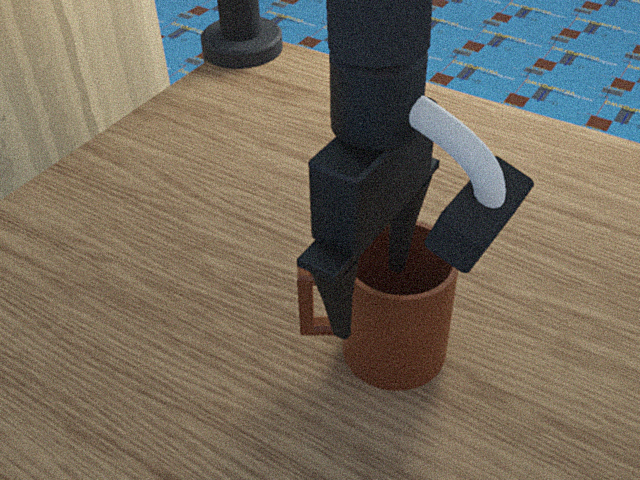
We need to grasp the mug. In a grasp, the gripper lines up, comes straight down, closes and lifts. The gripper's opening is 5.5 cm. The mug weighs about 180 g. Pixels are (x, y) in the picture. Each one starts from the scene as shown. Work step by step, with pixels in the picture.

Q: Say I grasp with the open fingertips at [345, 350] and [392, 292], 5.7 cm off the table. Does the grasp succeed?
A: Way in: clear.
The fingers overlap it by 2.9 cm from their tips.
Width at the pads: 0.3 cm
Once gripped, the pads press on it head-on.
Weight: about 180 g
Center of mass: [386, 311], 3.0 cm horizontally from the middle of where it's gripped
The pads can hold that.
Answer: Yes.

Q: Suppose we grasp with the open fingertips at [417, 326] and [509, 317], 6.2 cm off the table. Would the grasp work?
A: Way in: a finger hits the mug at [410, 295].
Answer: No

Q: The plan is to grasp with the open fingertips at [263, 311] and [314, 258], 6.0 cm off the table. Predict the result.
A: Way in: clear.
The fingers overlap it by 1.2 cm from their tips.
They only catch its edge, so the first finger pushes it aside.
Answer: A finger catches its edge, and pushes it aside.
